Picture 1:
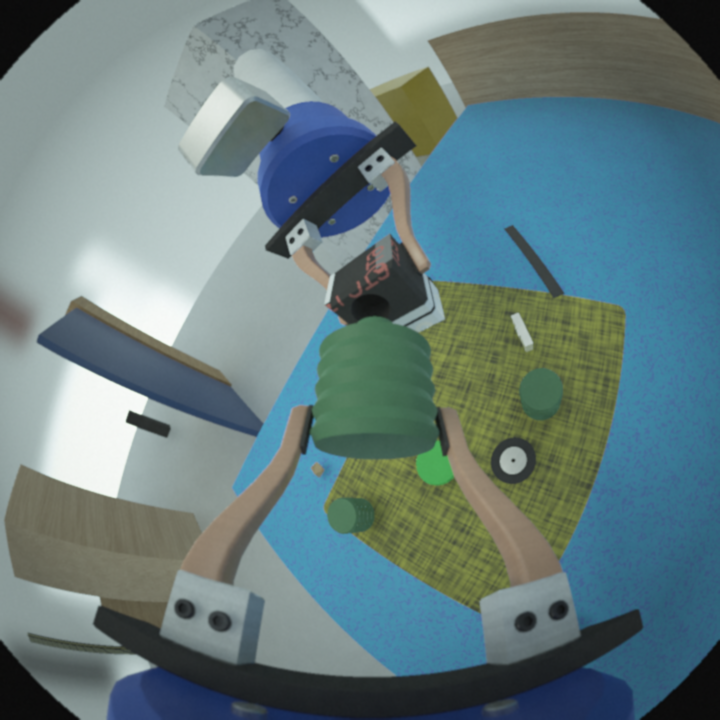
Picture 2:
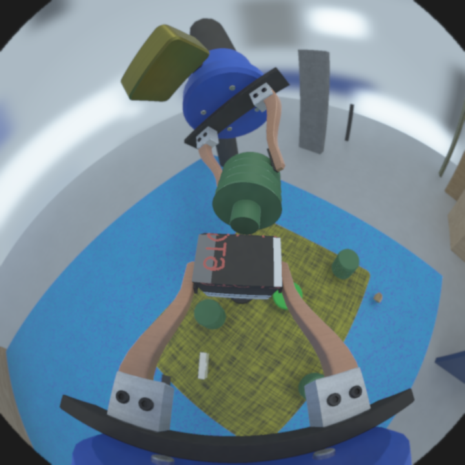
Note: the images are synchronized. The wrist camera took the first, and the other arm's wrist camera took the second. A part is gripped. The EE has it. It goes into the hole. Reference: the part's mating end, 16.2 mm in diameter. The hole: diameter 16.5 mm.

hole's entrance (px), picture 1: (370, 309)
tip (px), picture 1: (374, 329)
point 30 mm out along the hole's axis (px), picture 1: (369, 368)
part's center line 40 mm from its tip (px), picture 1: (374, 432)
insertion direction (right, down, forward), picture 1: [0.04, -0.78, 0.62]
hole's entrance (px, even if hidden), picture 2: (246, 245)
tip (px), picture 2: (244, 226)
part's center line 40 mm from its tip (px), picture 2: (250, 179)
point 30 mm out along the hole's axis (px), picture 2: (247, 197)
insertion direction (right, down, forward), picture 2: [-0.07, 0.88, -0.47]
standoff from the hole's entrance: 11 mm
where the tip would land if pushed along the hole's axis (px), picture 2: (243, 245)
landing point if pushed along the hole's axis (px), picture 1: (375, 309)

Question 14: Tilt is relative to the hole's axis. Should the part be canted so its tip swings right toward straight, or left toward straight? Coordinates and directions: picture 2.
Right

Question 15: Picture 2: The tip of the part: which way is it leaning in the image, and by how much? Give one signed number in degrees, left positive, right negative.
4.6°

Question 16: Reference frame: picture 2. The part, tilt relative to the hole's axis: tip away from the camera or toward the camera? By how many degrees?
toward, 6.6°

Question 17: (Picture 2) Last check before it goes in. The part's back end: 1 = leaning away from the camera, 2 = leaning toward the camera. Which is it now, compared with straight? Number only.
1

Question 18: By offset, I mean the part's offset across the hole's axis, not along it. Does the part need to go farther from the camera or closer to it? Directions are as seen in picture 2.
Closer to the camera, by 1 mm.

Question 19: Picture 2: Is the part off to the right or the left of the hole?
It's off to the left.

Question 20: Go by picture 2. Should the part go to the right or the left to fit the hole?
It should go to the right.

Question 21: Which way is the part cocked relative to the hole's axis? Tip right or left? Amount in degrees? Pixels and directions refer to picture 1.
left, 0.7°
